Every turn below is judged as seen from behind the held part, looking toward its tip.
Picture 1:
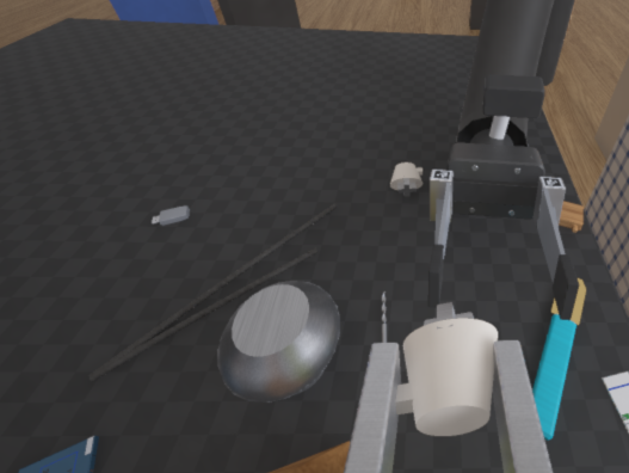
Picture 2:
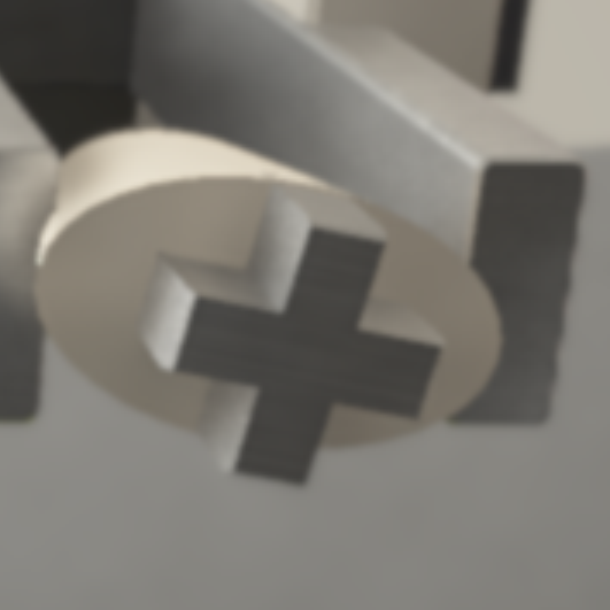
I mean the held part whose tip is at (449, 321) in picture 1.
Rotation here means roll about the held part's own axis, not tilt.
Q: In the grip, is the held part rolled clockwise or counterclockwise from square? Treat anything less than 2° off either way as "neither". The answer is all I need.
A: Counterclockwise
